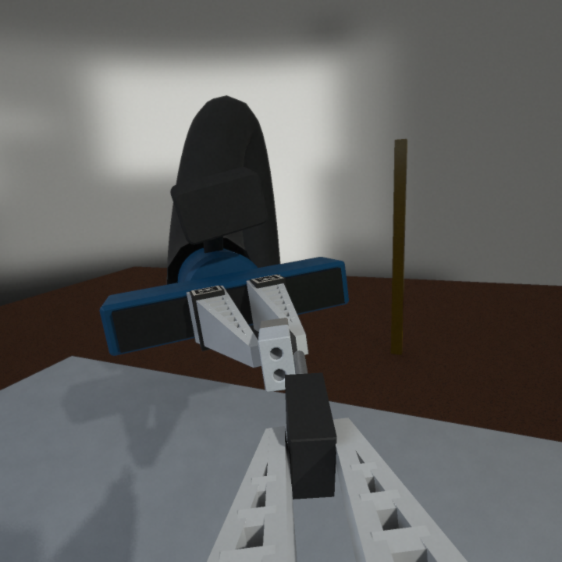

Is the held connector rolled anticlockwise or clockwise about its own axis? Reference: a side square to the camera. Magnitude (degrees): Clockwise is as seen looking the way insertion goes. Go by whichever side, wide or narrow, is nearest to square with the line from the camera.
Clockwise, 6 degrees

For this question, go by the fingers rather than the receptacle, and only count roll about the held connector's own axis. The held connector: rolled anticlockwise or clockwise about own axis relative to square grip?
Clockwise

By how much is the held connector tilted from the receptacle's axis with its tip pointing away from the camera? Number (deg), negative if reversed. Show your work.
Tip at (299, 367)
30 mm back along its center line: (311, 457)
If it were straight, that would be at (308, 426)
The difference has a component of 33.5 px further from the camera
At about 4.43 px/mm, that's 33.5 / 4.43 = 7.6 mm
Its back end leans asin(7.6 / 30) = 15° that way, so its tip points nearer to the camera
=> -15

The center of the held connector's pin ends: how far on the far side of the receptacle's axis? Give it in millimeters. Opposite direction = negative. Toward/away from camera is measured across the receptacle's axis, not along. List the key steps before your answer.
Tip at (299, 367), receptacle at (277, 365)
Gap along the axis ≈ 26.0 mm
Pushed straight in, it lands at (293, 336)
Its miss has a component of 26.4 px nearer to the camera
Scale that way ≈ 2.75 px/mm
Offset = 26.4 / 2.75 = 9.6 mm
=> -9.6
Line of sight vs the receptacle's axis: 23 degrees
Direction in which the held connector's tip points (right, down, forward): [-0.05, -0.42, 0.90]
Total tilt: 15 degrees
